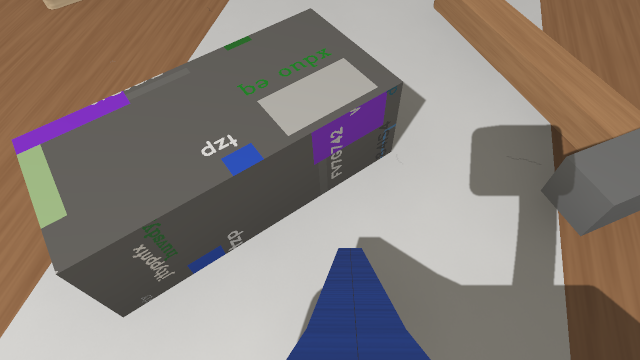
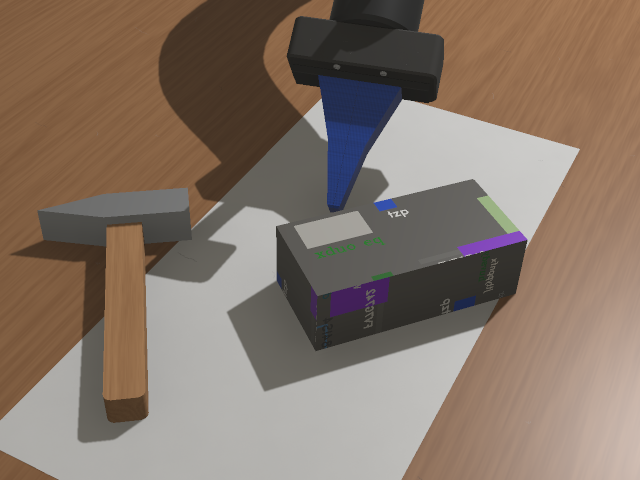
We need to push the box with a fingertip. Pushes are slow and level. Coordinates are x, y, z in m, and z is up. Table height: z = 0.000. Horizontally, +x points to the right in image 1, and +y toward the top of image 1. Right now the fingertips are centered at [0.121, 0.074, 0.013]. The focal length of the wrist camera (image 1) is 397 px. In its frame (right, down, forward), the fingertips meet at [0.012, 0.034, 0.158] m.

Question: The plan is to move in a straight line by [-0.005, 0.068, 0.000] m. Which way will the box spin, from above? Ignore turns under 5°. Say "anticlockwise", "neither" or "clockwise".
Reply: anticlockwise
